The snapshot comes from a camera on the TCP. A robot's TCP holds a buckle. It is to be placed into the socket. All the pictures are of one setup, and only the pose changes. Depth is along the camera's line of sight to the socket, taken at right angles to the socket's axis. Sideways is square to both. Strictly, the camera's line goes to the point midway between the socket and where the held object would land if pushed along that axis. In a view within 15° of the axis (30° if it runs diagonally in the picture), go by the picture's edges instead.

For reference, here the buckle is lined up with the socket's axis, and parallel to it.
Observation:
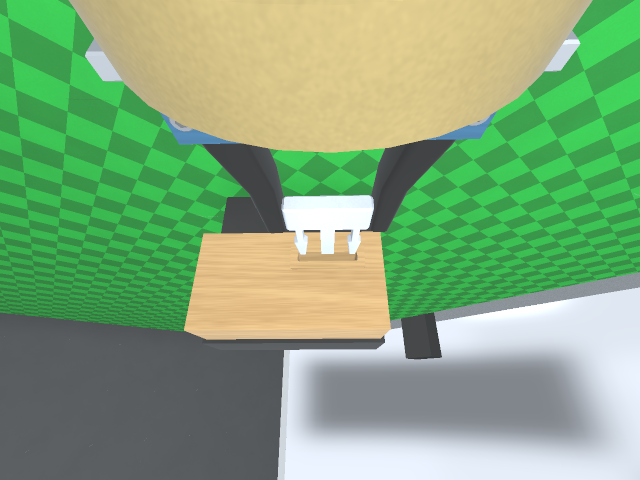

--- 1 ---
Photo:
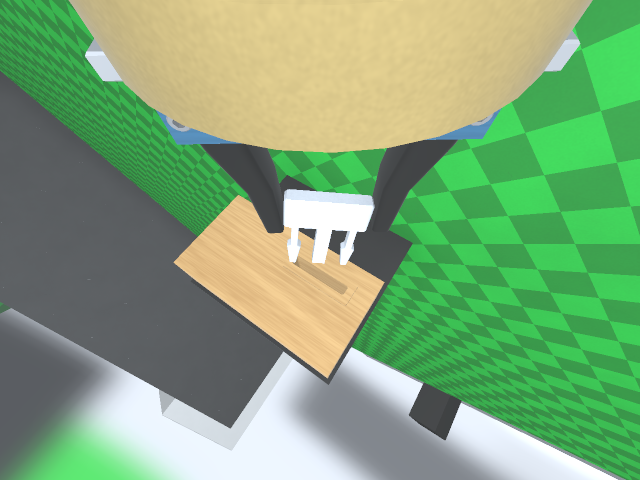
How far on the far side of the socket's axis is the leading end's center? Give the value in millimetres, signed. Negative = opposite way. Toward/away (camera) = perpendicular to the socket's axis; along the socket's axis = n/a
5

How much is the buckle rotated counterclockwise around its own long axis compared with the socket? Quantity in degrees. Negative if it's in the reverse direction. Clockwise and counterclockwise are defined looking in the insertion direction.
34

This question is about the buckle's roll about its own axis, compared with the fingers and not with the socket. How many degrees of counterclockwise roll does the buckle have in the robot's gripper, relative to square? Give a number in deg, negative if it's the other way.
1

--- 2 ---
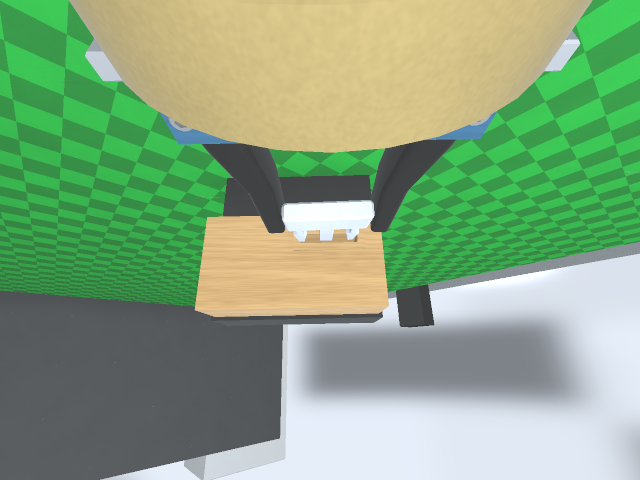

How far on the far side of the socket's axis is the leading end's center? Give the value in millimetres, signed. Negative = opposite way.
-3

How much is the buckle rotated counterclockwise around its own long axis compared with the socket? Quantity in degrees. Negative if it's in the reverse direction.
1

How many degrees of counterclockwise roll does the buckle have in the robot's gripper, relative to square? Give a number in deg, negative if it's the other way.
2

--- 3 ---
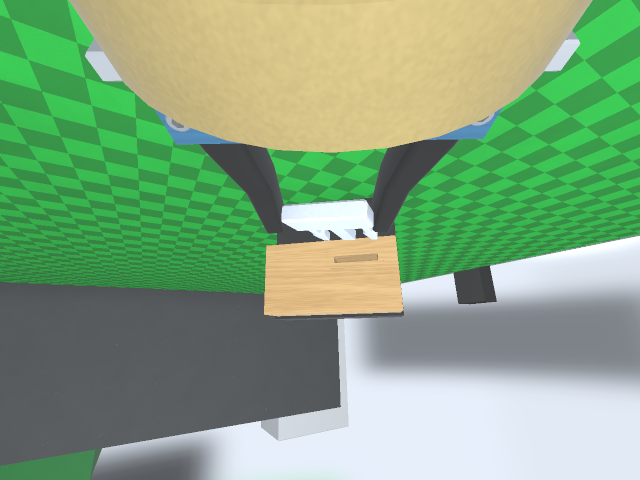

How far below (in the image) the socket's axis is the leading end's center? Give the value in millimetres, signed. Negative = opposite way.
4

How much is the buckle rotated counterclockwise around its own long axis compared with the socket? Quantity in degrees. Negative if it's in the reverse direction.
-6

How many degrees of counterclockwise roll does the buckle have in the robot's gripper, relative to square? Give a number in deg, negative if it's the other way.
-4

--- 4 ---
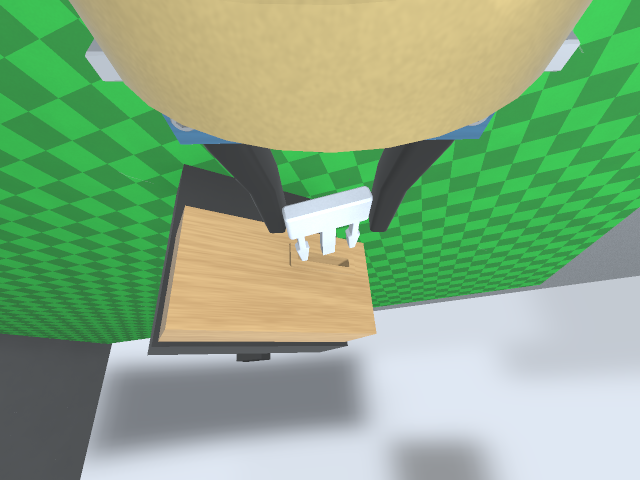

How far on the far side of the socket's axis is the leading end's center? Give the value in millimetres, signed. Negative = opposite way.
-1

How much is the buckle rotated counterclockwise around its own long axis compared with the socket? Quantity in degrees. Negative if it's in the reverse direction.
12

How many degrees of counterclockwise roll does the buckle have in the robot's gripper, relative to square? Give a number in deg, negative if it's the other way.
16

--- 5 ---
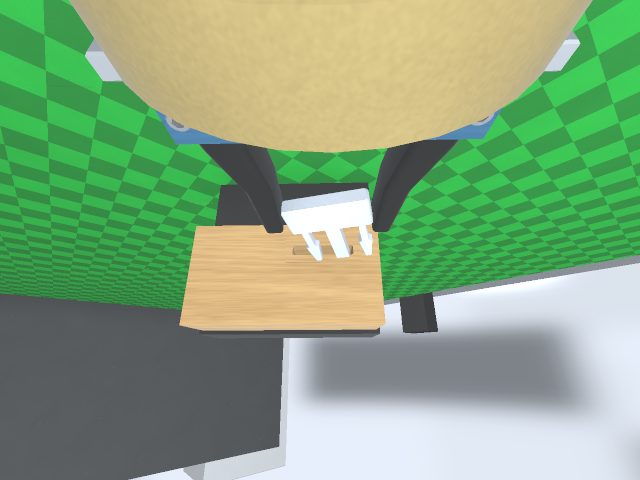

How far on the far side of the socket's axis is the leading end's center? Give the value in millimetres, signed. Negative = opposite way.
-4

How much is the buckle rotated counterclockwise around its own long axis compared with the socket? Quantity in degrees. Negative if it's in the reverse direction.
0

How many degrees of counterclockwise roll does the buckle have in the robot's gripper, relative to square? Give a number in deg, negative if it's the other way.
-1

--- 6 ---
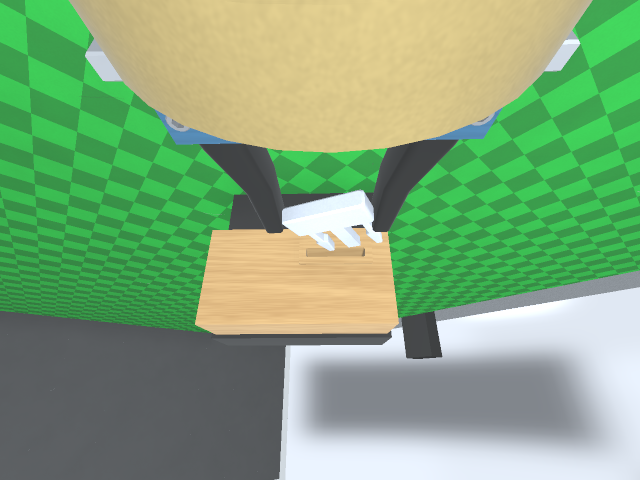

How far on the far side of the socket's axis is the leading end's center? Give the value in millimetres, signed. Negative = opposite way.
1

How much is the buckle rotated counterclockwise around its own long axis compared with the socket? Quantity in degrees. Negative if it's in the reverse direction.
0

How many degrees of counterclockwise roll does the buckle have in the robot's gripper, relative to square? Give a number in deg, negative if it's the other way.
1
